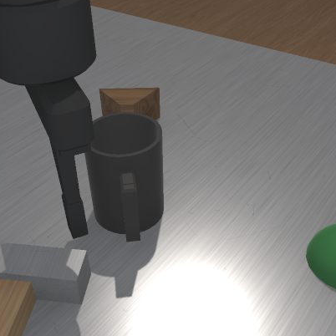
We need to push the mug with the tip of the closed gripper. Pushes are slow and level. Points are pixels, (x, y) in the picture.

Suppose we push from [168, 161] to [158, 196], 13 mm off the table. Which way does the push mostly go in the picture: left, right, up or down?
down

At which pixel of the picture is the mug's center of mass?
[126, 182]

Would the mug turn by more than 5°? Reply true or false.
true
